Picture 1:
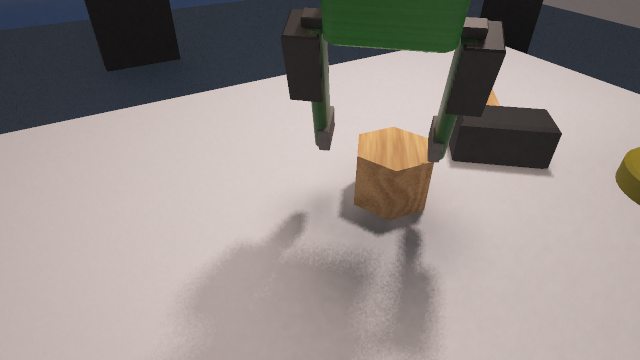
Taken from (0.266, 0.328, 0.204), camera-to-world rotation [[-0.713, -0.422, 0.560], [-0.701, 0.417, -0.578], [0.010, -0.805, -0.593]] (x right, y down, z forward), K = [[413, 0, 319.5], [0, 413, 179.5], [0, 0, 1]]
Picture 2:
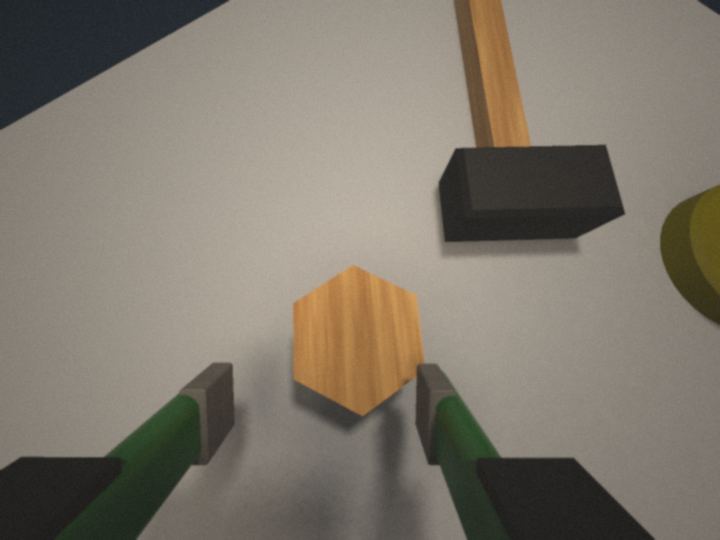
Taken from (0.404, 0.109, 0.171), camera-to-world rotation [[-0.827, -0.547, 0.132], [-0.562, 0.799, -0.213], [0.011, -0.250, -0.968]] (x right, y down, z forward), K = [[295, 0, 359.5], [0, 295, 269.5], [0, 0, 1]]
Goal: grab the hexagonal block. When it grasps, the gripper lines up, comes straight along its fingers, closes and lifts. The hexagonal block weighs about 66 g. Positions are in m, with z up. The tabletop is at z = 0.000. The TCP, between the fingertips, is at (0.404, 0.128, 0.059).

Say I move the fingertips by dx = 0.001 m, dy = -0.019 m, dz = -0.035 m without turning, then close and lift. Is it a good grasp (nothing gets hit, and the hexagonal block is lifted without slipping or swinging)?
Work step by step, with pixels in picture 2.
Open fingertips: (288, 346) and (421, 346)
Their height above the table: 0.024 m
Way in: clear.
The fingers overlap it by 0.025 m from their tips.
Width at the pads: 0.054 m
Once gripped, the pads press on it head-on.
Weight: about 66 g
Center of mass: (357, 337)
The pads can hold that.
Answer: Yes.

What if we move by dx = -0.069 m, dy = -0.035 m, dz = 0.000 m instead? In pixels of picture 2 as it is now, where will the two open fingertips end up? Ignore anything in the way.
(453, 423) and (637, 424)

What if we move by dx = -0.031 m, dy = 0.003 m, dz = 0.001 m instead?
(299, 459) and (490, 459)
